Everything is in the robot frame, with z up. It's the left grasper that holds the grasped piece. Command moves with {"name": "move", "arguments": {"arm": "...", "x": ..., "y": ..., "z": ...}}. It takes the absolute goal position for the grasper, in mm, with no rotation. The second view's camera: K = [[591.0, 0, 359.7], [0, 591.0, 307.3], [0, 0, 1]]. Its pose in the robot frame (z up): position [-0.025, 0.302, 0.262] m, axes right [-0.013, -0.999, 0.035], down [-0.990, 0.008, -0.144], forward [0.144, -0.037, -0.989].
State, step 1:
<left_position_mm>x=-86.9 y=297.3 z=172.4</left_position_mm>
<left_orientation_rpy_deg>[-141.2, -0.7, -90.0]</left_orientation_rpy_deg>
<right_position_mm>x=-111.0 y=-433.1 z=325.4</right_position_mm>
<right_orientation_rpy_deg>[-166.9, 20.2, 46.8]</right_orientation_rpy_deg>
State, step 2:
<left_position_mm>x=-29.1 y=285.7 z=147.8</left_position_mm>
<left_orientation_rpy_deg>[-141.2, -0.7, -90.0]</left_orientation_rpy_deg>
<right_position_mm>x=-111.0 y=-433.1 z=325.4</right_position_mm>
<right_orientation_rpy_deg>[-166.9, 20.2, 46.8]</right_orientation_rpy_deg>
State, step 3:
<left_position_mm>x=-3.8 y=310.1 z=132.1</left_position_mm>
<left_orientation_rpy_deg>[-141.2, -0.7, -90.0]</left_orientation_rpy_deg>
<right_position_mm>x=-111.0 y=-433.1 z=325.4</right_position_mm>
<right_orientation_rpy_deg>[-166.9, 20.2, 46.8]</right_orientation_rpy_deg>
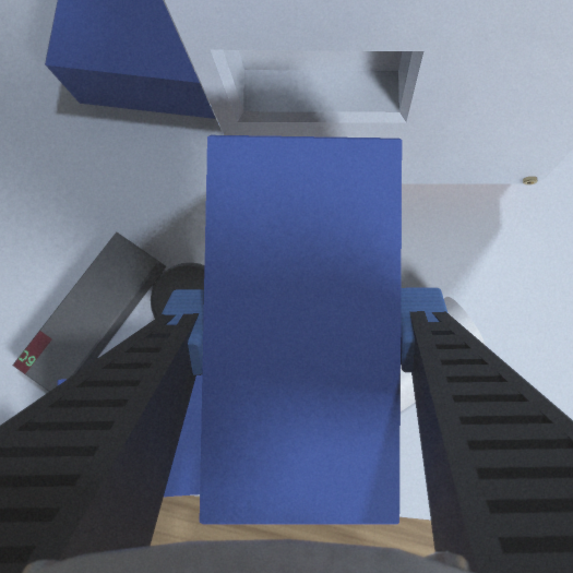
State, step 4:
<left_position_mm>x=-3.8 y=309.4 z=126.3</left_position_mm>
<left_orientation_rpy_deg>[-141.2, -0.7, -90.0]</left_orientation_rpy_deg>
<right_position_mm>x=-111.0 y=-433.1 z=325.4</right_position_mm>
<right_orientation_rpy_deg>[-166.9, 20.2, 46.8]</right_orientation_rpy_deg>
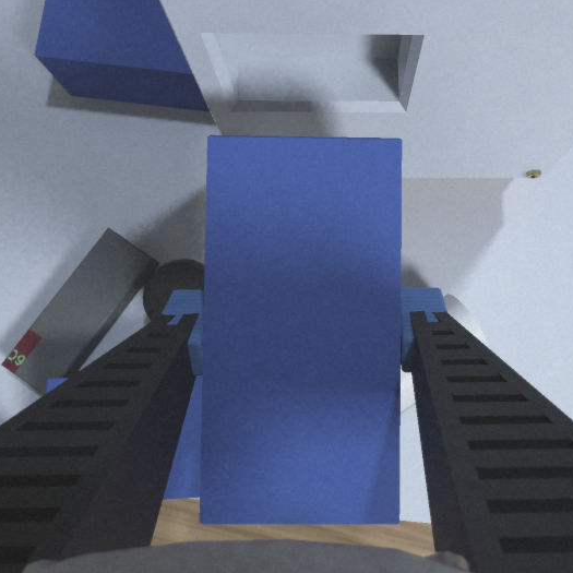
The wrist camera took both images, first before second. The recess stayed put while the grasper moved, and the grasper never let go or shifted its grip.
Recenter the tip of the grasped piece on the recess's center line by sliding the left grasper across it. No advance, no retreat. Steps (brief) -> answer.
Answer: Now at x=-3.8 y=309.4 z=126.3
Move by x=0.0 y=-1.7 z=2.0
x: -3.8 + 0.0 = -3.8
y: 309.4 - 1.7 = 307.7
z: 126.3 + 2.0 = 128.3
=> {"name": "move", "arguments": {"arm": "left", "x": -3.8, "y": 307.7, "z": 128.3}}
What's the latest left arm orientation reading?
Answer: [-141.2, -0.7, -90.0]
